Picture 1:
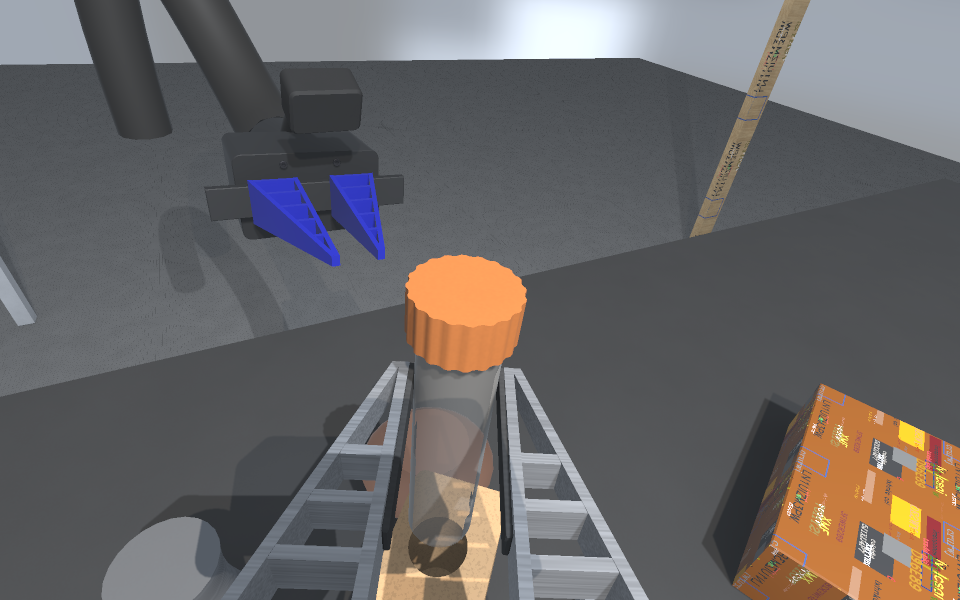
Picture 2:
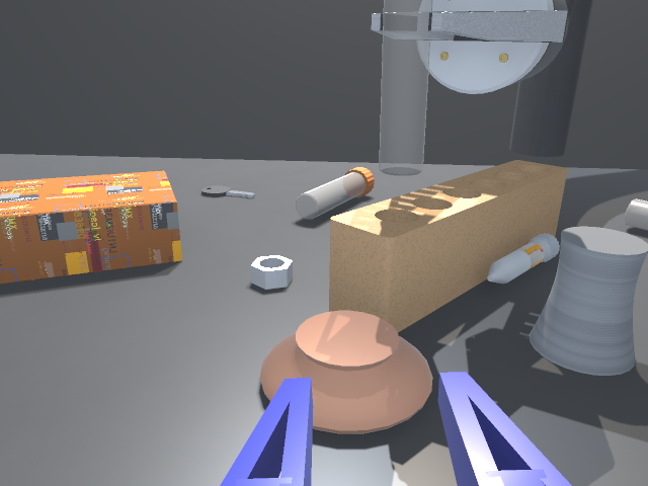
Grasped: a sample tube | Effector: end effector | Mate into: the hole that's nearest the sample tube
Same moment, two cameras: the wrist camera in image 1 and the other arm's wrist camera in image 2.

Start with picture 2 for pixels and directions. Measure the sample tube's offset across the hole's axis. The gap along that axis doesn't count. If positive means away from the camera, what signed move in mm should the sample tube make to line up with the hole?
-1.0 mm
